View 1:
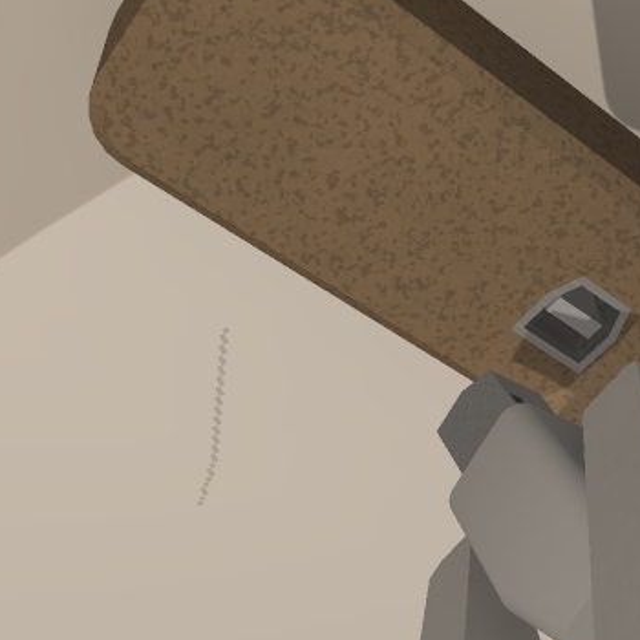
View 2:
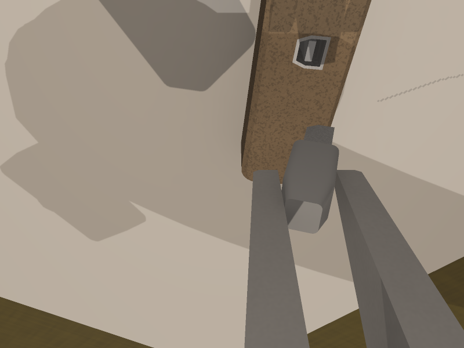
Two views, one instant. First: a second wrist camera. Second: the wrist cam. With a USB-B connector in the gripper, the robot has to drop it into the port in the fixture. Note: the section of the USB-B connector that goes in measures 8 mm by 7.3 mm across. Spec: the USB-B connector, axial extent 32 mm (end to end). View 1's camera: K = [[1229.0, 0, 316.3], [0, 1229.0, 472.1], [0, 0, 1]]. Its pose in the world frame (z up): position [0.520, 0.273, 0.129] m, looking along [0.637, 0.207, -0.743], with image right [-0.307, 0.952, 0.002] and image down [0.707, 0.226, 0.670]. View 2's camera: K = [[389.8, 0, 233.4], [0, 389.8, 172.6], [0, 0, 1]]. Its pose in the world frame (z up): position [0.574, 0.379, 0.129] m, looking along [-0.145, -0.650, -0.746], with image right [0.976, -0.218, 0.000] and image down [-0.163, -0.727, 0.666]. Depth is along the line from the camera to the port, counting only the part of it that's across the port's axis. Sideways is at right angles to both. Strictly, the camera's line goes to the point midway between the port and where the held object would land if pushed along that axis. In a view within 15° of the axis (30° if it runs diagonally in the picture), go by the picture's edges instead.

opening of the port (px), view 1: (575, 322)
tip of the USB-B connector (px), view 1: (492, 413)
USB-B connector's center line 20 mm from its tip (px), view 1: (571, 527)
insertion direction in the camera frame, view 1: [0.00, -0.67, 0.74]
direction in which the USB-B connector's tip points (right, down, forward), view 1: [-0.19, -0.48, 0.85]
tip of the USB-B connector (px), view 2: (318, 137)
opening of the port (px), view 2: (310, 52)
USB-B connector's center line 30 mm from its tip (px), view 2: (303, 209)
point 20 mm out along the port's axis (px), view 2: (321, 85)
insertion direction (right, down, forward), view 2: [0.00, -0.67, 0.75]
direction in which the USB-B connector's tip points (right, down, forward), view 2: [0.28, -0.60, 0.75]
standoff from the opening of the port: 23.6 mm
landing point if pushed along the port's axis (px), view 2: (307, 93)
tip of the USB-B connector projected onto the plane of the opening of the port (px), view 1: (468, 272)

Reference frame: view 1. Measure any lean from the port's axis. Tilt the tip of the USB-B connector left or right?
Right

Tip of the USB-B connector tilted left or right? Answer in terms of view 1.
Left

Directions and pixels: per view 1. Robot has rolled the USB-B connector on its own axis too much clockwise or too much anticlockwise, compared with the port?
anticlockwise

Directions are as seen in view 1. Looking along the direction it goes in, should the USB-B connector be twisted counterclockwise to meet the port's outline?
No.

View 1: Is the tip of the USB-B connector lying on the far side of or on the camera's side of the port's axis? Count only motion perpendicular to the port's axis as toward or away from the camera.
camera's side

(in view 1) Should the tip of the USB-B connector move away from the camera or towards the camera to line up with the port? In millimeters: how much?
away, 9.8 mm

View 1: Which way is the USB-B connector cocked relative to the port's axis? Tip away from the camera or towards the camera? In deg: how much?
away, 8.9 degrees

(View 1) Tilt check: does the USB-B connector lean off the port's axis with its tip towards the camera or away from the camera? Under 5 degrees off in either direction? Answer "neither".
away

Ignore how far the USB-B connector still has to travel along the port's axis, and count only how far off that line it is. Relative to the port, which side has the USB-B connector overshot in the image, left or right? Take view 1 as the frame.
Left

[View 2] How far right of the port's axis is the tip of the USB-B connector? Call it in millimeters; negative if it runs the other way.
-4.6

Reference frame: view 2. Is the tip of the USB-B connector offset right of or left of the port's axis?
left

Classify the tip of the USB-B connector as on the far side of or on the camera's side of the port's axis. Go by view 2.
far side
